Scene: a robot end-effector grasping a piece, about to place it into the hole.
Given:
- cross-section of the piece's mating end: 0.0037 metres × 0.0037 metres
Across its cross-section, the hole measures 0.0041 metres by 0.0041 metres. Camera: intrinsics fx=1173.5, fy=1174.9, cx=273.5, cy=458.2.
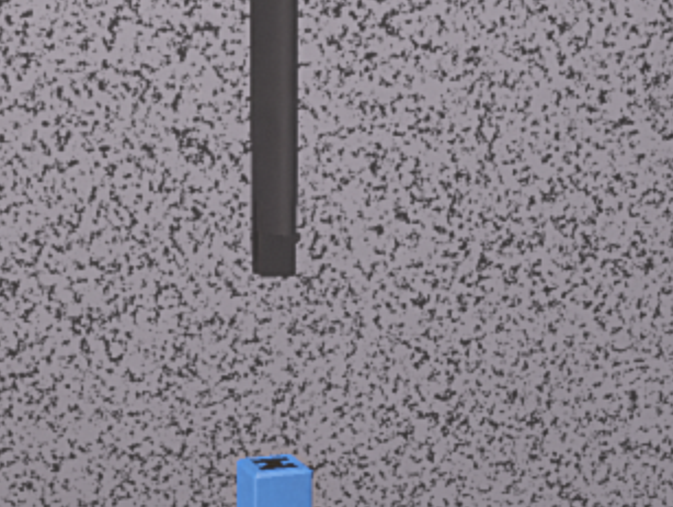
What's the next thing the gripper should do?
It's lined up and straight, so guide it straight in.
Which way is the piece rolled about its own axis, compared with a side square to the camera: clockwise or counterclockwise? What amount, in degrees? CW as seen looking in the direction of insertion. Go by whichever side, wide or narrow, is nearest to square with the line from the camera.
Hard to tell from this view: somewhere between 3° clockwise and 26° counterclockwise. A closer look or another angle would help.
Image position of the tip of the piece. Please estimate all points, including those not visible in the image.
(273, 274)
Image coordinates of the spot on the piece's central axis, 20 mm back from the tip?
(273, 73)
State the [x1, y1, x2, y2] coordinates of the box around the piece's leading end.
[252, 272, 295, 277]
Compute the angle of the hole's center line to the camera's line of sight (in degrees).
74°
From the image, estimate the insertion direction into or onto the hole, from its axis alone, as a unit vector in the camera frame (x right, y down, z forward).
[0.00, 0.96, 0.28]
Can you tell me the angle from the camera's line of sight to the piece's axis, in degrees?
83°
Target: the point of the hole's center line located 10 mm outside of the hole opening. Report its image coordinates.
(273, 373)
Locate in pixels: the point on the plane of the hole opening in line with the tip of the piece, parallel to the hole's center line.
(273, 463)
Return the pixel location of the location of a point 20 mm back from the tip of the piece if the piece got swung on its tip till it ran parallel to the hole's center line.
(273, 73)
